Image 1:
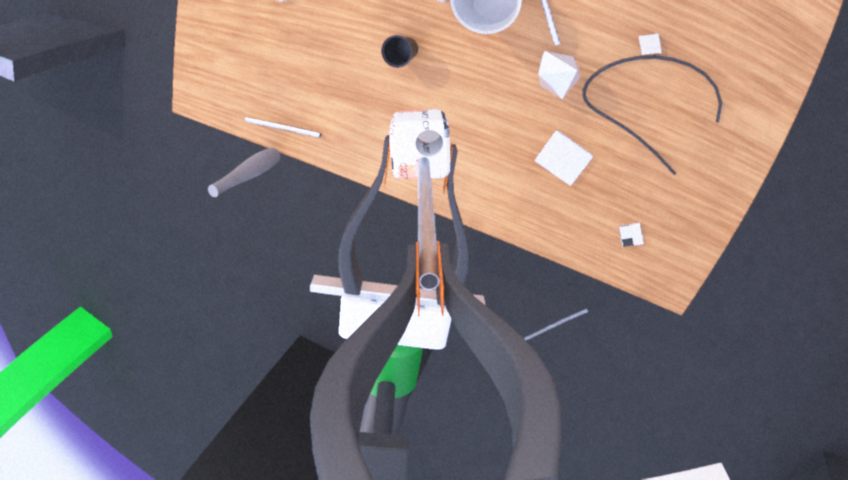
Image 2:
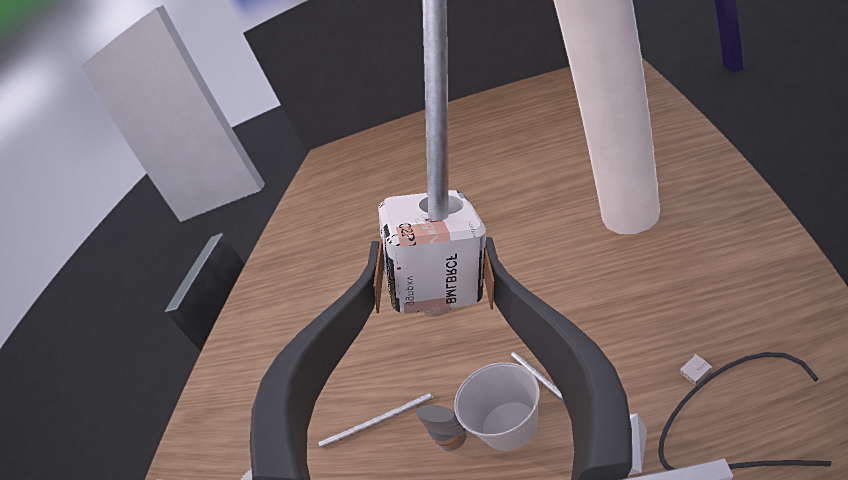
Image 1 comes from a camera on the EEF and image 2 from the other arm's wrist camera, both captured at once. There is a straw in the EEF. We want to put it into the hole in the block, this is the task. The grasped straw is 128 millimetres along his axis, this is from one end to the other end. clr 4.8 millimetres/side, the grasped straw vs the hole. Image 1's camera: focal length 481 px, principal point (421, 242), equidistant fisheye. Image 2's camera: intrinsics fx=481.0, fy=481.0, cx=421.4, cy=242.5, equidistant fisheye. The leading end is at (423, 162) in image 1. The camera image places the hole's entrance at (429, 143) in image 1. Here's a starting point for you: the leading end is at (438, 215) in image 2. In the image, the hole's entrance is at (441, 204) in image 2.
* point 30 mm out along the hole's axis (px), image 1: (430, 159)
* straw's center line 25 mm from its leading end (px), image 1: (424, 177)
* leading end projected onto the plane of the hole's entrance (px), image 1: (423, 161)
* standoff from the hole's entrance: 1.6 mm

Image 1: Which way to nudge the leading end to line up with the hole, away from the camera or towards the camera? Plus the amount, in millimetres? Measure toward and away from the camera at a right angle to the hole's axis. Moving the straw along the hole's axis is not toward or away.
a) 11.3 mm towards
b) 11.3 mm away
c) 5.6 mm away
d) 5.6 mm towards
a

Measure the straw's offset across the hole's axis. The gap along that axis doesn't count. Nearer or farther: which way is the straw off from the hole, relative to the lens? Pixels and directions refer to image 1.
Farther

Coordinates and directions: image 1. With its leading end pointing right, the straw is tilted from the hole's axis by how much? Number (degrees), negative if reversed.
0
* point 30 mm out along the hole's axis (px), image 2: (440, 128)
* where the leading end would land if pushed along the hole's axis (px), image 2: (438, 219)
